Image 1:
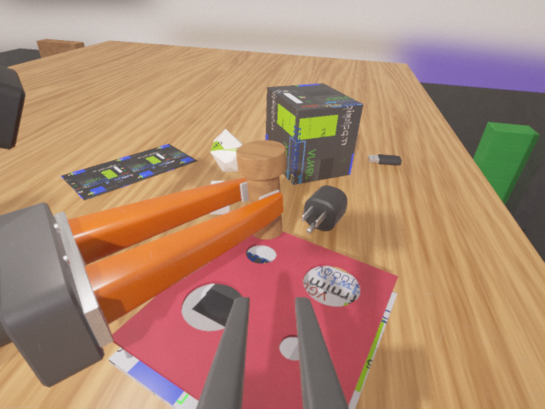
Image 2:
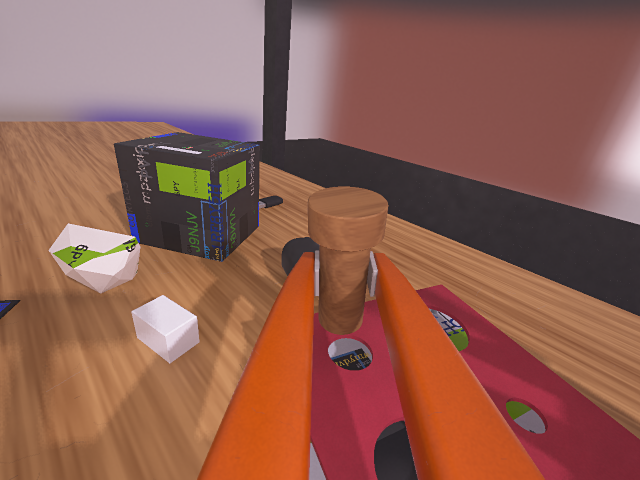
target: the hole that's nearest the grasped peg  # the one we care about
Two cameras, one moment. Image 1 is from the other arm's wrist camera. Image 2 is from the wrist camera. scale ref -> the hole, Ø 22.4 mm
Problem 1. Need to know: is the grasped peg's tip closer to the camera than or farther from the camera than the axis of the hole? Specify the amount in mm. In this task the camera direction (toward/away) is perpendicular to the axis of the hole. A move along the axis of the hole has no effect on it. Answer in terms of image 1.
10.3 mm farther
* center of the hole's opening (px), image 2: [350, 351]
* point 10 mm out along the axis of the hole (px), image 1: [261, 242]
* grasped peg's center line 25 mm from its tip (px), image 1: [264, 201]
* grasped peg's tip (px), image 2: [340, 317]
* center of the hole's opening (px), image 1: [261, 253]
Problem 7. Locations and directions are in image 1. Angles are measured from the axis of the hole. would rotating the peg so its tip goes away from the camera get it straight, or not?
yes
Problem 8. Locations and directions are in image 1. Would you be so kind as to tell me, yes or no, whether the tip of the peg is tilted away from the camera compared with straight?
No
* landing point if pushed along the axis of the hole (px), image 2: [337, 336]
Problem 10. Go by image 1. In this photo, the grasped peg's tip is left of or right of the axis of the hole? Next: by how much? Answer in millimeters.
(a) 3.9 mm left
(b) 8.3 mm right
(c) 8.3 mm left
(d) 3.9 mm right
d
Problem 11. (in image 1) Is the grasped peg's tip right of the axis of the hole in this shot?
yes
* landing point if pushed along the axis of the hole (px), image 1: [266, 244]
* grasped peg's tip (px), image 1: [267, 230]
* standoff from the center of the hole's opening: 13.0 mm
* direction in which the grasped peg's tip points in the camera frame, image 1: [0.06, 0.85, 0.52]
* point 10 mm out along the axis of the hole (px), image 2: [353, 336]
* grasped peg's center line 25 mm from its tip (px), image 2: [343, 277]
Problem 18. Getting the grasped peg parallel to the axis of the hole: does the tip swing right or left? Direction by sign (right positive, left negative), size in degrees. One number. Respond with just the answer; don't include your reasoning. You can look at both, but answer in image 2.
-4
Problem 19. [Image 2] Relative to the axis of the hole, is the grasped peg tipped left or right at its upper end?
left
